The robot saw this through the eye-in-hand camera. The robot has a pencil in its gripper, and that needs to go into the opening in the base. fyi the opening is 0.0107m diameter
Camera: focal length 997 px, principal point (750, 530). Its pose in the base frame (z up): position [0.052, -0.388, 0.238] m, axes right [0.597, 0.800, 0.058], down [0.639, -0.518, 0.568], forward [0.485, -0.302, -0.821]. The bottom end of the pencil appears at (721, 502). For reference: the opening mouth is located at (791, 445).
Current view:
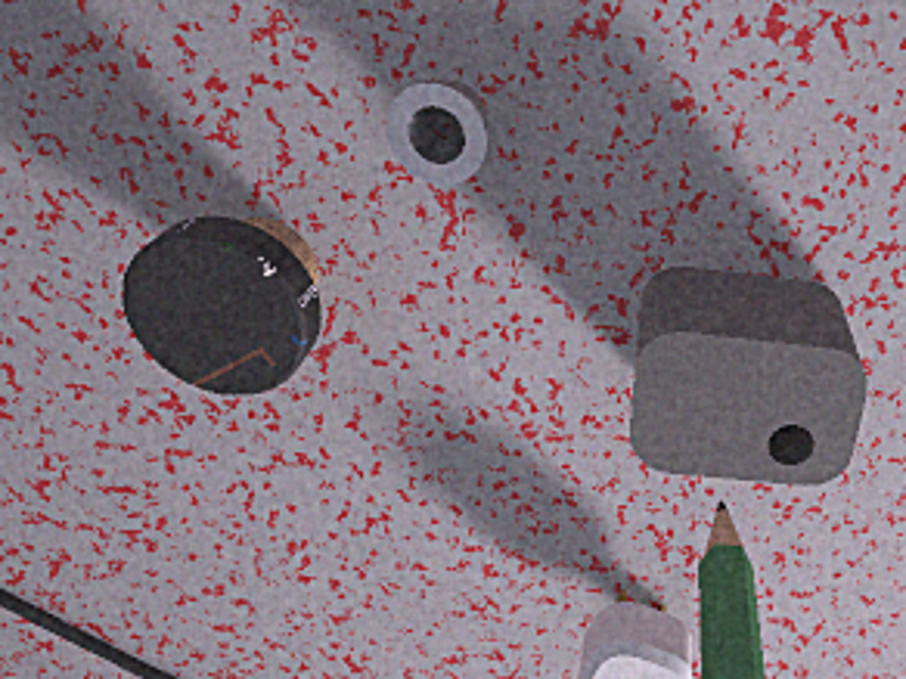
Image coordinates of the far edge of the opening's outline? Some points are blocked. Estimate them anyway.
(793, 465)
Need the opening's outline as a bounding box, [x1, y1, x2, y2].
[767, 425, 814, 465]
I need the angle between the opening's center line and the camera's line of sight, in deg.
30
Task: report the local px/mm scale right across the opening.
4.4
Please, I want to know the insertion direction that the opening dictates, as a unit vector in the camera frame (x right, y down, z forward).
[-0.06, -0.57, 0.82]
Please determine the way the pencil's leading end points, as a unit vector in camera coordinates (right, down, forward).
[-0.06, -0.50, 0.86]
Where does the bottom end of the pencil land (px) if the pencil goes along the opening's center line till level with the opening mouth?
(715, 415)
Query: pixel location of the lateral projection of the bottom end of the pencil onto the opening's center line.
(807, 534)
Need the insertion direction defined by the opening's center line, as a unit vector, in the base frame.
[0.00, 0.00, -1.00]
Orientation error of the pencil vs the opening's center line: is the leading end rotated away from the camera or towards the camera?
Away
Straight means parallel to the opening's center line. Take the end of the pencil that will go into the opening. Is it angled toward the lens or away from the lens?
Away from the lens
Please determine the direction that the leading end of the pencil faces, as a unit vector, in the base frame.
[0.07, -0.05, -1.00]
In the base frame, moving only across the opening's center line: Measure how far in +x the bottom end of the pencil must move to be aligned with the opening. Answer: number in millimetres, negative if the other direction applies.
16.8
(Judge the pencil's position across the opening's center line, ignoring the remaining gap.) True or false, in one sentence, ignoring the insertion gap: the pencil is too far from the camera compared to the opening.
False, it is not too far from the camera.
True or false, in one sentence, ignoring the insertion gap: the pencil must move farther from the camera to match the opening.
True, it must move farther from the camera.
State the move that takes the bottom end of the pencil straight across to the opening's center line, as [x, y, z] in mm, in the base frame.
[16.8, 8.7, 0.0]
